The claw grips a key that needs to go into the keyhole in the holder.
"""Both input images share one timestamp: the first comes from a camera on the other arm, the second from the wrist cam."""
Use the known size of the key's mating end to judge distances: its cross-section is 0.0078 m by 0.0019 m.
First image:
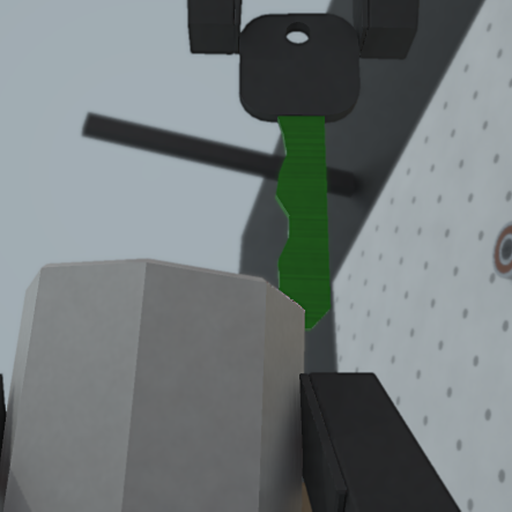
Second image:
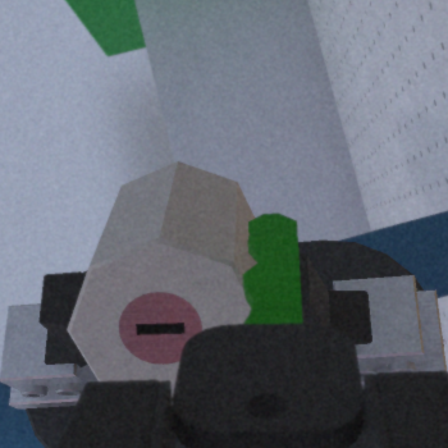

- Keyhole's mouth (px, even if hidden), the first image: (154, 294)
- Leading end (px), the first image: (302, 329)
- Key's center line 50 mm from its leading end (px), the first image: (297, 29)
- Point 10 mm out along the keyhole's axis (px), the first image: (162, 214)
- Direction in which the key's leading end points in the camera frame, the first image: [-0.07, 0.92, -0.39]
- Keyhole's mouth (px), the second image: (160, 328)
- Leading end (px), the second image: (271, 219)
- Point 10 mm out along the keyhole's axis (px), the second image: (153, 364)
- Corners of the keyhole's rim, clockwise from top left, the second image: (135, 323), (184, 322), (185, 333), (136, 334)
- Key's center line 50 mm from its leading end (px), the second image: (267, 429)
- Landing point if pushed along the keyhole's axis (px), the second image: (271, 216)
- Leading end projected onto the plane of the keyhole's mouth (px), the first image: (302, 336)
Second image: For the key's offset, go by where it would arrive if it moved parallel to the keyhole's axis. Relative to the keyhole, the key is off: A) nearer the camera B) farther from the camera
A
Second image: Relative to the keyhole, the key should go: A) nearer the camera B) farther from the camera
B
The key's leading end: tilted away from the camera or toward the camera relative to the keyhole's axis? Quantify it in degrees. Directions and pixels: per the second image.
Away, 0.6°
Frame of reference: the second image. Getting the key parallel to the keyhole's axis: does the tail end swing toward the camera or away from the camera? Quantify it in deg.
Away, 0.6°
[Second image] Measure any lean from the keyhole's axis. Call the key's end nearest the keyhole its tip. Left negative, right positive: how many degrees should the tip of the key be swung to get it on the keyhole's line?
-1.9°
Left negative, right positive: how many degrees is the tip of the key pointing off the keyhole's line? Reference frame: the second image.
1.9°
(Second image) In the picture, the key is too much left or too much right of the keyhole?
Too much right
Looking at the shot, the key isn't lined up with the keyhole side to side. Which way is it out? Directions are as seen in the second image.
Right
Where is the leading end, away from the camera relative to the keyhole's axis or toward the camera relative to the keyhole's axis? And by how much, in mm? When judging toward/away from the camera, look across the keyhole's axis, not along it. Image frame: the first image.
Away, 19.5 mm
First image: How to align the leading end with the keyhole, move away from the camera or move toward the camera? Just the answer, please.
Toward
